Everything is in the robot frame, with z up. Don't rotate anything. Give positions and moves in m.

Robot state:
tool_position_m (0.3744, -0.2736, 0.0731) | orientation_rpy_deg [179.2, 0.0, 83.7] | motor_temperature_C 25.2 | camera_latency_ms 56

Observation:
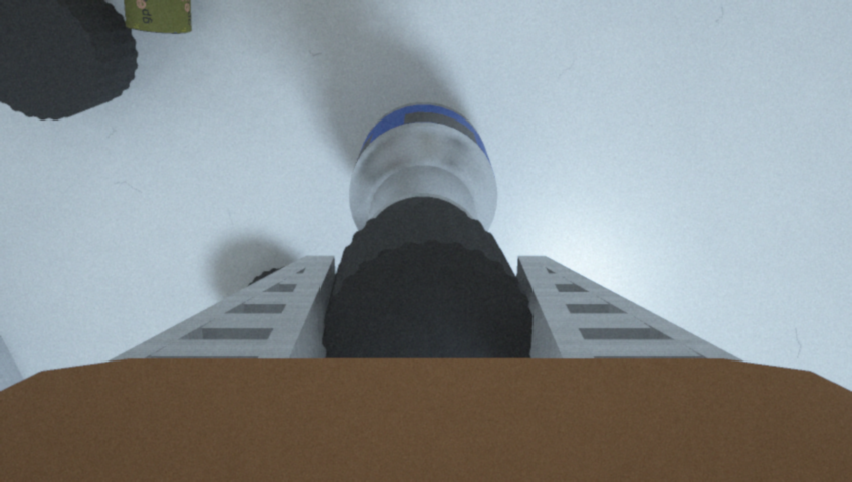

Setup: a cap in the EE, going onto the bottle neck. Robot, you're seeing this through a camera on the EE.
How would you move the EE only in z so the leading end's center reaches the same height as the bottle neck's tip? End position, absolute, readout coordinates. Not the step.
(0.3744, -0.2736, 0.0584)
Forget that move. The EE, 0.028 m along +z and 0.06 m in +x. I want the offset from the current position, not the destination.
(0.0600, 0.0000, 0.0280)
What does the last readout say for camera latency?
56 ms
